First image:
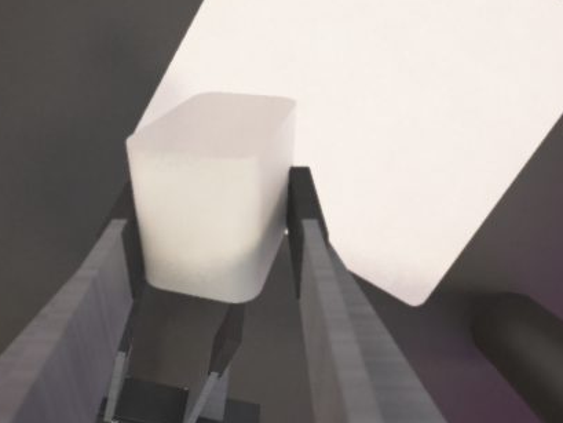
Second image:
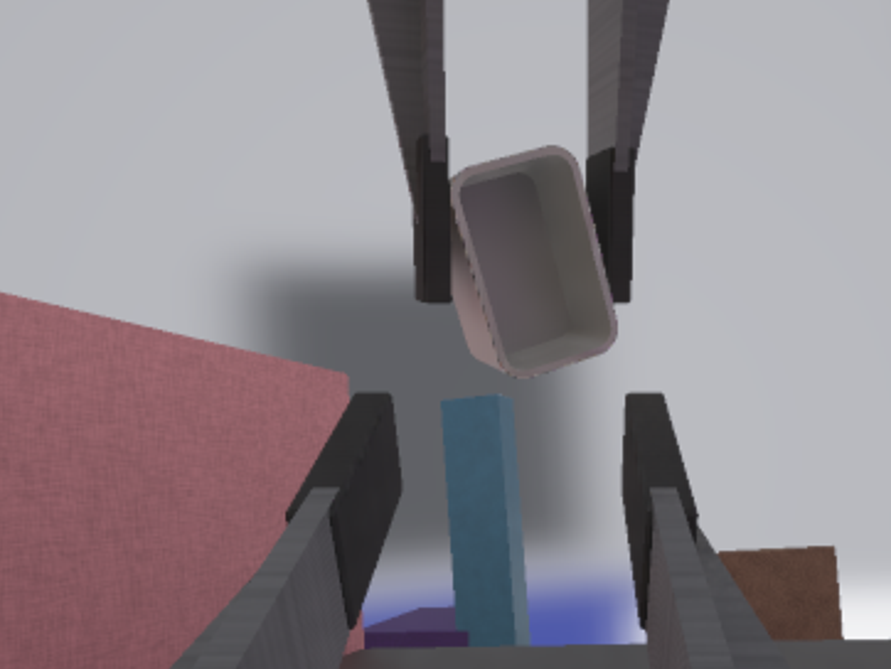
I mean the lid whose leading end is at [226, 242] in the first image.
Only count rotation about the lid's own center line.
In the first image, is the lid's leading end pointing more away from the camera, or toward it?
away
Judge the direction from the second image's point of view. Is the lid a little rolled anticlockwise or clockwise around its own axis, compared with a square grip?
anticlockwise
